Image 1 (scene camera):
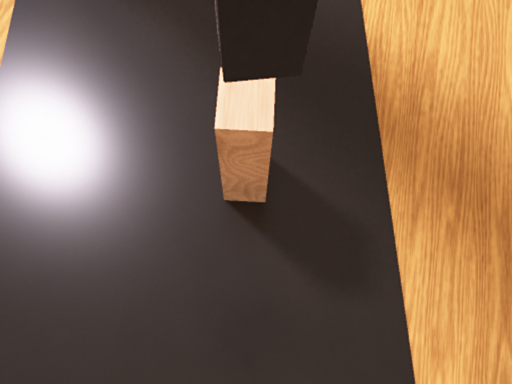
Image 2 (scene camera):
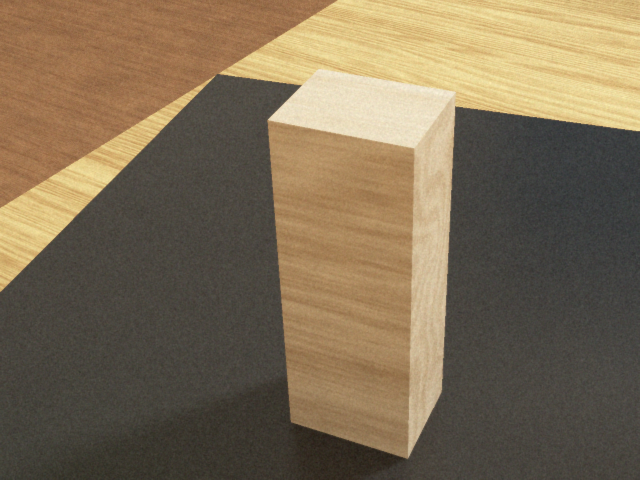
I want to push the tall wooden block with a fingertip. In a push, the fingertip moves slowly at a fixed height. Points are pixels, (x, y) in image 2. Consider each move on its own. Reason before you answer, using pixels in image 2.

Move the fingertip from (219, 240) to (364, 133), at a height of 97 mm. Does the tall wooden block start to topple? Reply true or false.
Center of mass: (365, 272)
The push is 97 mm up, and the edge of the base is 16 mm past the center of mass.
Tipping takes table friction over about 0.2, and most tables have more.
Answer: true

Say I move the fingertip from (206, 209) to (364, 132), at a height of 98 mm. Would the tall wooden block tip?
Center of mass: (365, 272)
The push is 98 mm up, and the edge of the base is 18 mm past the center of mass.
Tipping takes table friction over about 0.2, and most tables have more.
Answer: Yes.
